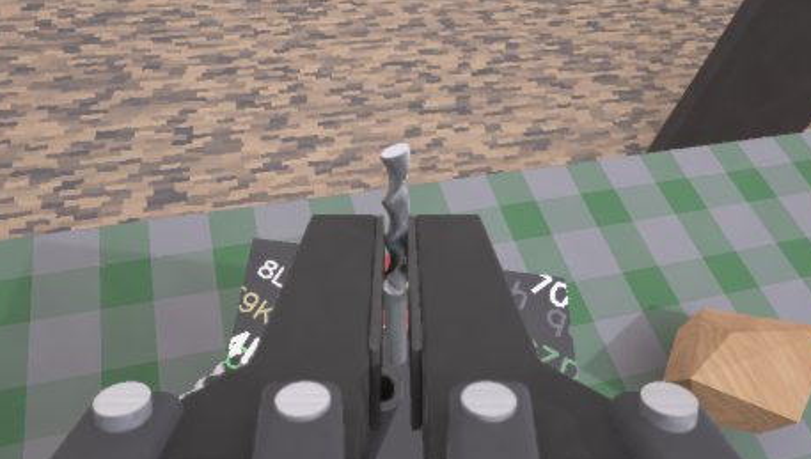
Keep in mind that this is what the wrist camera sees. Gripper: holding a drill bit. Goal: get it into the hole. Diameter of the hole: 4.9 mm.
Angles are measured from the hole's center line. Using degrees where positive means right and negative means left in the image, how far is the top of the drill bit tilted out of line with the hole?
-9°
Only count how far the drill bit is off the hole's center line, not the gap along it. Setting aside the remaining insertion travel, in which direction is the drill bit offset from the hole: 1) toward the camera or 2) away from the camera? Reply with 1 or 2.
2
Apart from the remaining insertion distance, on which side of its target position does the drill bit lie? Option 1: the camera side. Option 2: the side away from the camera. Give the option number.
2
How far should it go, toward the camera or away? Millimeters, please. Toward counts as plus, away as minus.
+2 mm
